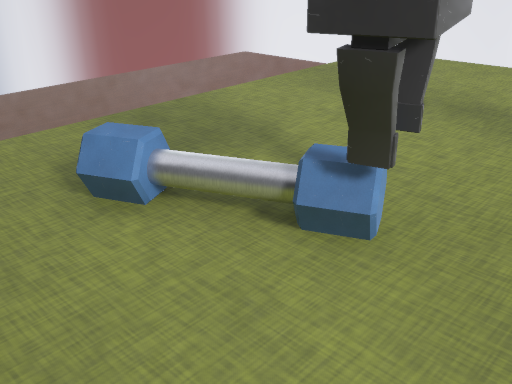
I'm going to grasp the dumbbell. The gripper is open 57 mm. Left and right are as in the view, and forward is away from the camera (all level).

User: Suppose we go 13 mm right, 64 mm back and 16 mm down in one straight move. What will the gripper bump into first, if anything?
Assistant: Nothing
